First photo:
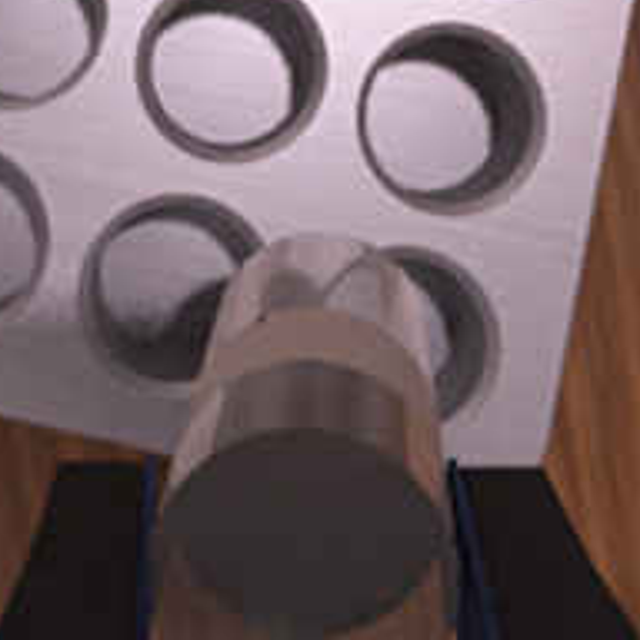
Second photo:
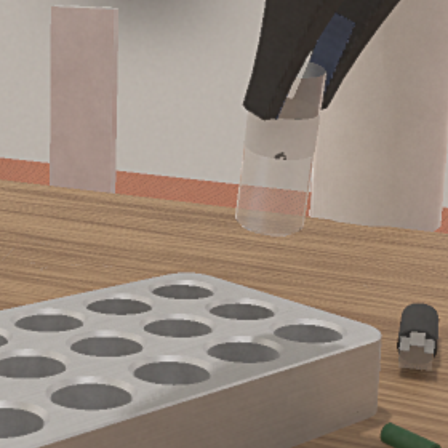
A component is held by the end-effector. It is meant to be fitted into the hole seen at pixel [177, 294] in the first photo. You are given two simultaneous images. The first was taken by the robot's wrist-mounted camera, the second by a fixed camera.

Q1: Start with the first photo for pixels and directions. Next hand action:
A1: Swing the component's back end 6° right and 9° toward the top of the picture, pivoting on its tip. Move the component 15 mm left and 2 mm toward the bottom of the picture. Then push it straight in.
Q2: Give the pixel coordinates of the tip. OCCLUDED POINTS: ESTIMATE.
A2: (321, 331)
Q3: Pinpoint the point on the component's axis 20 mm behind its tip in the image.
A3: (315, 409)
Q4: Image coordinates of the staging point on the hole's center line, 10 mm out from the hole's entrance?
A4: (176, 307)
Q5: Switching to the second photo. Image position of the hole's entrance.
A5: (243, 348)
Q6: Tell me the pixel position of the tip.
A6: (269, 223)
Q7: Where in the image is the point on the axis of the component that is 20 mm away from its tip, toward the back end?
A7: (277, 161)
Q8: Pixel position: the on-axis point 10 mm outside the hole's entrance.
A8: (245, 316)
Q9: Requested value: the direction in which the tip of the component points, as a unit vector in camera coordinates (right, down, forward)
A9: [-0.09, 0.92, 0.38]
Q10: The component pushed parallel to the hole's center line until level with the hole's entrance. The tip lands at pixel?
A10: (263, 335)
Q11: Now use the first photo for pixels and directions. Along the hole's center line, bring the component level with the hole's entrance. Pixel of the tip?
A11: (296, 279)
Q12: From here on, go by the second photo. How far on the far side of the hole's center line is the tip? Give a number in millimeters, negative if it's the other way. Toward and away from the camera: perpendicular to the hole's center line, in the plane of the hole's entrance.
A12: 14
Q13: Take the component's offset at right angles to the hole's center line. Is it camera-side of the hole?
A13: No.
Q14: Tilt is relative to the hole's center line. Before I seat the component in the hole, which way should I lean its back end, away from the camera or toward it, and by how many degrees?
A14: Away from the camera, by 10 degrees.
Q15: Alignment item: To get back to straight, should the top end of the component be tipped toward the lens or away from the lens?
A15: The top end should be tipped 10° away from the lens.
